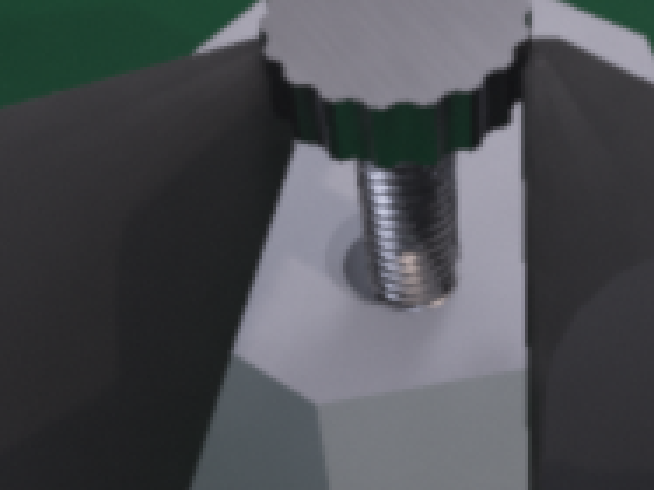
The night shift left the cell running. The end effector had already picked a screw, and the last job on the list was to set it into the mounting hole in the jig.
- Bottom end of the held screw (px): (414, 277)
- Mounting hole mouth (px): (390, 252)
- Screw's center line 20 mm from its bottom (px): (404, 141)
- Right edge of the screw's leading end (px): (459, 272)
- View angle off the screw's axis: 39°
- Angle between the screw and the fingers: 66°
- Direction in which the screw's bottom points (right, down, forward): [0.00, 0.78, 0.62]

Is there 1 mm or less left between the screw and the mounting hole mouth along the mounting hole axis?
Yes
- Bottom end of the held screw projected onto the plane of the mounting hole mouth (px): (414, 278)

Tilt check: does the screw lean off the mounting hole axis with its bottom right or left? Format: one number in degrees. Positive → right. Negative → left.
0

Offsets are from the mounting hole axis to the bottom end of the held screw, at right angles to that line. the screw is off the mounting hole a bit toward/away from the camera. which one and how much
toward, 3.8 mm

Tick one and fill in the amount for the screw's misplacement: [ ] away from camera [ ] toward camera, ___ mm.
Toward camera, 3.8 mm

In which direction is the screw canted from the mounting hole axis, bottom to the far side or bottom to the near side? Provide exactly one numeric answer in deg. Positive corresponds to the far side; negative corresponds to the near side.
0

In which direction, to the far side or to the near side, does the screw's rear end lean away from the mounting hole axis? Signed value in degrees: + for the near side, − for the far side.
0
